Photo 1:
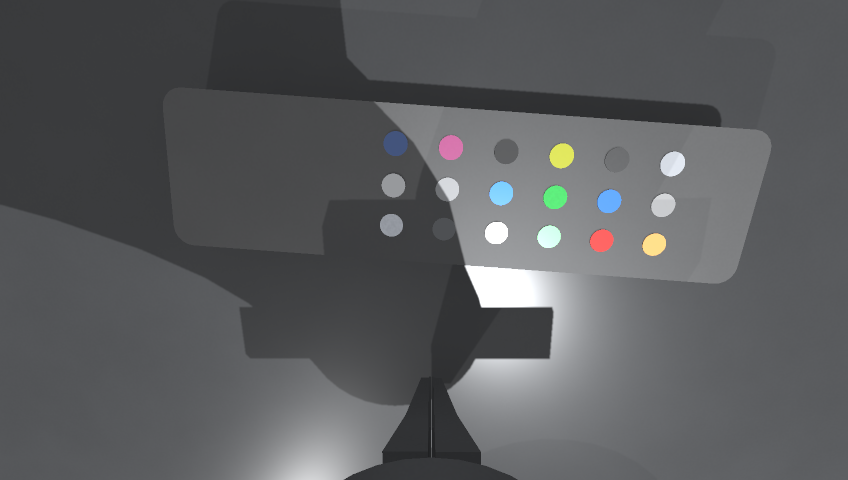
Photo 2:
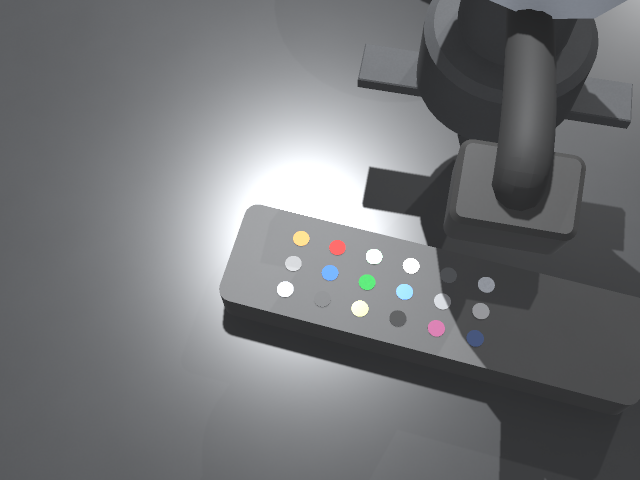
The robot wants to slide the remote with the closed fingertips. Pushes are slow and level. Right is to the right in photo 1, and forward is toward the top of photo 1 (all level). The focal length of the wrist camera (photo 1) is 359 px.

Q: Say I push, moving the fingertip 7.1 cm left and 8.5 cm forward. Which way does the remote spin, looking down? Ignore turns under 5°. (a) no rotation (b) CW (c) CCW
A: b

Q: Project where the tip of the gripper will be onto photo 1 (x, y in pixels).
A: (218, 168)
